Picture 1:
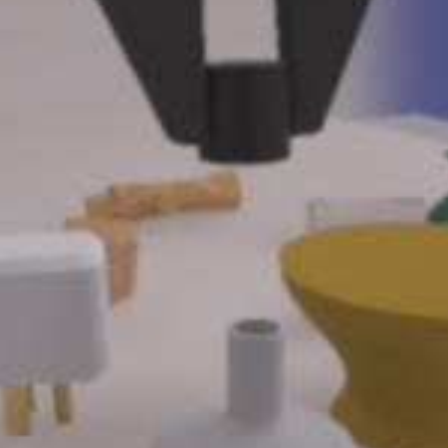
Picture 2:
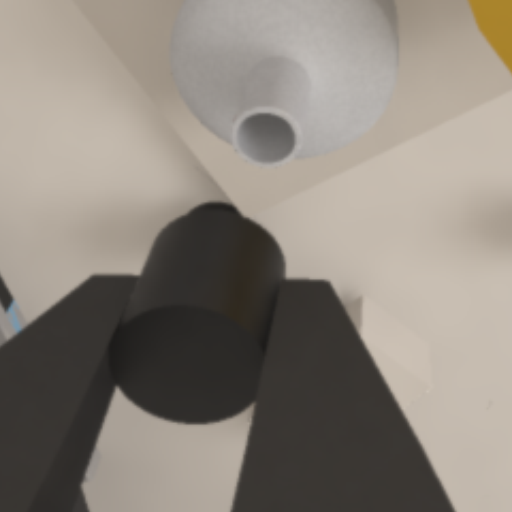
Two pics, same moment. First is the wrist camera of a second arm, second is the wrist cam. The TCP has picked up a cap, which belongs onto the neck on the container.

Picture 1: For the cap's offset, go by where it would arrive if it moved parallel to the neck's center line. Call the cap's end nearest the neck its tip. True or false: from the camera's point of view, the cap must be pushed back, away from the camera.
False
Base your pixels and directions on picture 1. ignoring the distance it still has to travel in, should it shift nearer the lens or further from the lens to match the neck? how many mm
nearer the lens, 0.8 mm
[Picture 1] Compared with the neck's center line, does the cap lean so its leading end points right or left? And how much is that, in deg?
1.2° right
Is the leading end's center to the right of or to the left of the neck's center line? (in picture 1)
left
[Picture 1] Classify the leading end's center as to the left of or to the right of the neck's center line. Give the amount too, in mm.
2.0 mm left
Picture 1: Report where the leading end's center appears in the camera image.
(244, 157)
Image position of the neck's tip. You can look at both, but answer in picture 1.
(256, 327)
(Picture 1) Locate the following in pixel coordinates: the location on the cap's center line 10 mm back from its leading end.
(242, 98)
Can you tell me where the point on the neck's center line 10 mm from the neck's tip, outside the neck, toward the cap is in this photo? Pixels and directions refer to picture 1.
(256, 273)
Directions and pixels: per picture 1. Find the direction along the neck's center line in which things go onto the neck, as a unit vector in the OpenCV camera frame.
[0.04, 0.89, 0.45]
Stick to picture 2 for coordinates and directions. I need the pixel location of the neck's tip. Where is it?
(266, 138)
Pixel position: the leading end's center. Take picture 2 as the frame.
(218, 264)
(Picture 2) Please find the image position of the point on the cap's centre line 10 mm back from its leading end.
(200, 325)
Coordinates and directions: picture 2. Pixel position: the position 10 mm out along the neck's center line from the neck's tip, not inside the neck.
(256, 177)
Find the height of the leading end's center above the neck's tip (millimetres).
30.0
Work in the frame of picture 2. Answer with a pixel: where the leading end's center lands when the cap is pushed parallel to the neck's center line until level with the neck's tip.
(255, 129)
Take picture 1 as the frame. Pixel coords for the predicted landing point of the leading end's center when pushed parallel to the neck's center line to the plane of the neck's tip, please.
(244, 325)
